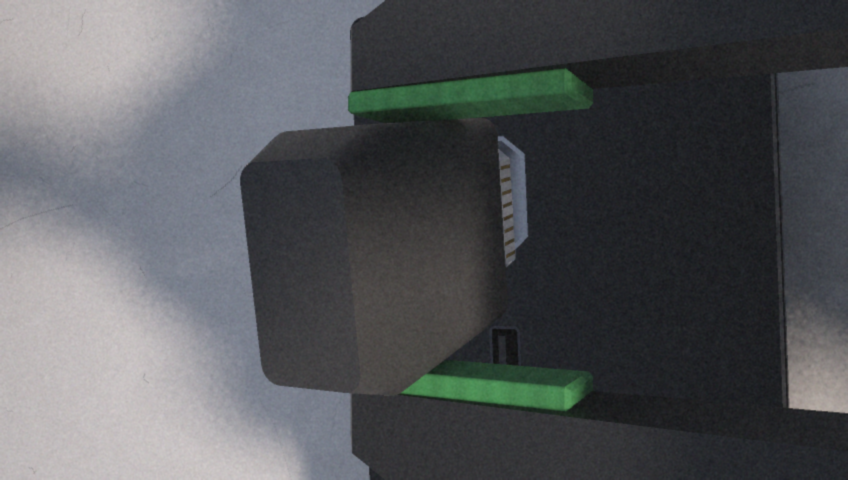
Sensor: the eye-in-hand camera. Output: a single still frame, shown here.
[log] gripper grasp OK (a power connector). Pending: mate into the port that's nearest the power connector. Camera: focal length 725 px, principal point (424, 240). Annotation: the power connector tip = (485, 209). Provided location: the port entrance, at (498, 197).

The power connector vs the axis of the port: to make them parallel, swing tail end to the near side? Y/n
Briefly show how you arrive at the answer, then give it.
Leading end at (485, 209)
30 mm back along its center line: (375, 249)
If it were straight, that would be at (368, 207)
The difference has a component of 7.5 px to the near side
At about 8.48 px/mm, that's 7.5 / 8.48 = 0.9 mm
Its tail end leans asin(0.9 / 30) = 2° that way, so its leading end points to the far side
Final answer: No
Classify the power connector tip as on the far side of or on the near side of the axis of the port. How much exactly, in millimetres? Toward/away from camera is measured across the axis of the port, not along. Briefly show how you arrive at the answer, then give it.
Leading end at (485, 209), port at (498, 197)
Gap along the axis ≈ 28.6 mm
Pushed straight in, it lands at (550, 210)
Its miss has a component of 52.1 px to the near side
Scale that way ≈ 5.42 px/mm
Offset = 52.1 / 5.42 = 9.6 mm
Final answer: 9.6 mm to the near side
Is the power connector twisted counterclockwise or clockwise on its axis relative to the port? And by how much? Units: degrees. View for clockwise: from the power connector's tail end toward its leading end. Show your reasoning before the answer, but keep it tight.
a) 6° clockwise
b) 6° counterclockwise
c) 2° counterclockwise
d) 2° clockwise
Across its leading end, its midline runs from (480, 138) to (489, 278)
Matched to the port, that would run from (478, 138) to (491, 278)
So it's rolled about 2° clockwise
Final answer: d
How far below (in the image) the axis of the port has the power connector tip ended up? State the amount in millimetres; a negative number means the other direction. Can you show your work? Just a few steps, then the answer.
Leading end at (485, 209), port at (498, 197)
Gap along the axis ≈ 28.6 mm
Pushed straight in, it lands at (550, 210)
Its miss has a component of 11.3 px toward the bottom of the picture
Scale that way ≈ 5.73 px/mm
Offset = 11.3 / 5.73 = 2.0 mm
Final answer: 2.0
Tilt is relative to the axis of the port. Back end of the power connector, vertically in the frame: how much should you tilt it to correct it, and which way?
8°, up
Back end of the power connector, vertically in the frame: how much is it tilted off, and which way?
8°, down
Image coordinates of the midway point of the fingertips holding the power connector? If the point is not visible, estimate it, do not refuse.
(367, 240)
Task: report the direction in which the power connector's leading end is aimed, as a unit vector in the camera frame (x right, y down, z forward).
[0.44, -0.17, 0.88]
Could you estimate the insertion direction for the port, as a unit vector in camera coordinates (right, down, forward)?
[0.47, -0.03, 0.88]
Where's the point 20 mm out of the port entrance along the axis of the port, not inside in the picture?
(450, 194)
